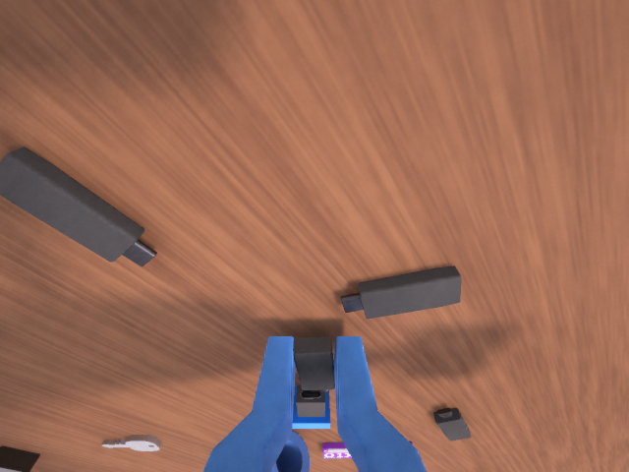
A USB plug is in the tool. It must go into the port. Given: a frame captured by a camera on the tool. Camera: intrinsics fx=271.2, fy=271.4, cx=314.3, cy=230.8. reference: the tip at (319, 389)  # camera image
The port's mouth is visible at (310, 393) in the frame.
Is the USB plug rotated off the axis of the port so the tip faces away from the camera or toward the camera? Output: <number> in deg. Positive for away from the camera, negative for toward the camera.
3.0
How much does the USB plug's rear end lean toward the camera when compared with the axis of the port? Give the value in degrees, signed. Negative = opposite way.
3.0
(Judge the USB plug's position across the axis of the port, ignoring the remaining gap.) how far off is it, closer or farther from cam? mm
farther, 0.9 mm
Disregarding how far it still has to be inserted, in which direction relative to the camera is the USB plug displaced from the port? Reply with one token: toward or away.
away
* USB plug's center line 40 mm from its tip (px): (312, 345)
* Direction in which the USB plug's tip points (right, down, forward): [0.08, 0.77, 0.63]
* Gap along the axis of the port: 2.6 mm
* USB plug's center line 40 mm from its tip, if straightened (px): (320, 339)
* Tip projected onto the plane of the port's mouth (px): (319, 391)
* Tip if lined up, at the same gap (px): (310, 391)
